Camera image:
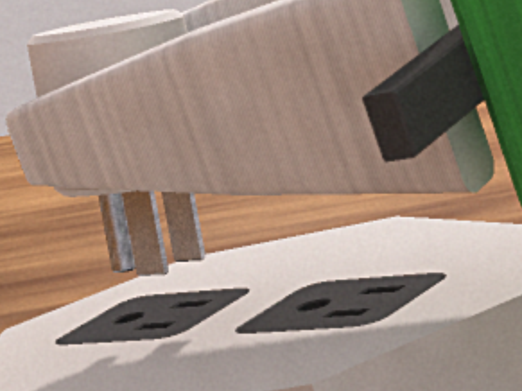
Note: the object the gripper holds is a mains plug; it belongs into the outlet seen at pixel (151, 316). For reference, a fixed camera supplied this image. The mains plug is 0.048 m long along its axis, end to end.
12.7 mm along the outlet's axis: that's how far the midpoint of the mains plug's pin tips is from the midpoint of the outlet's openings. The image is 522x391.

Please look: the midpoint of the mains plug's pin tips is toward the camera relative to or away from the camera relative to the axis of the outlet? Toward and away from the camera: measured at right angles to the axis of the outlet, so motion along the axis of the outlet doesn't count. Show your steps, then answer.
Tip at (149, 269), outlet at (151, 316)
Gap along the axis ≈ 12.7 mm
Pushed straight in, it lands at (167, 332)
Its miss has a component of 19.4 px toward the camera
Scale that way ≈ 1.23 px/mm
Offset = 19.4 / 1.23 = 15.8 mm
Answer: Toward
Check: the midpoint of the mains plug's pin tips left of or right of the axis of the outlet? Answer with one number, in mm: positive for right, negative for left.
2.1
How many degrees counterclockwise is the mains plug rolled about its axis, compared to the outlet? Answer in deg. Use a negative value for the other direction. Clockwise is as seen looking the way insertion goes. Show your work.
Across its tip, its midline runs from (114, 271) to (185, 267)
Matched to the outlet, that would run from (115, 270) to (184, 267)
So it's rolled about 2° counterclockwise
Answer: 2
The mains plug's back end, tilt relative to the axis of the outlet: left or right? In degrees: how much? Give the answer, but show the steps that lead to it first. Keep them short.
Tip at (149, 269)
30 mm back along its center line: (121, 115)
If it were straight, that would be at (106, 120)
The difference has a component of 15.2 px right
At about 5.29 px/mm, that's 15.2 / 5.29 = 2.9 mm
Its back end leans asin(2.9 / 30) = 6° that way, so its tip points left
Answer: 6° right
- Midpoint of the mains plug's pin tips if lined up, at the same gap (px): (134, 255)
